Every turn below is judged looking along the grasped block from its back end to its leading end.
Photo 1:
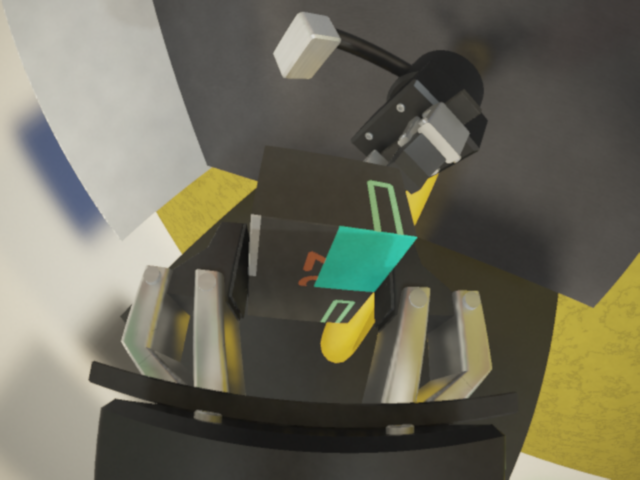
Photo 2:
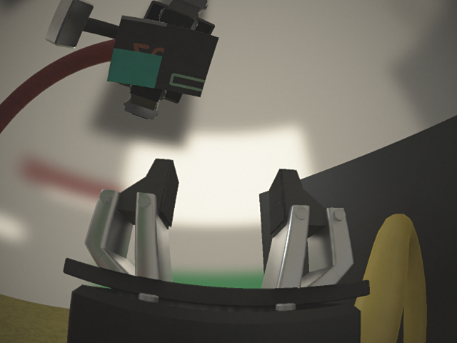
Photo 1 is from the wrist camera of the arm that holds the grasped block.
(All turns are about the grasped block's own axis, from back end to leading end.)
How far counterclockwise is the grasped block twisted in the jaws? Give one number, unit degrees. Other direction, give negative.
-8
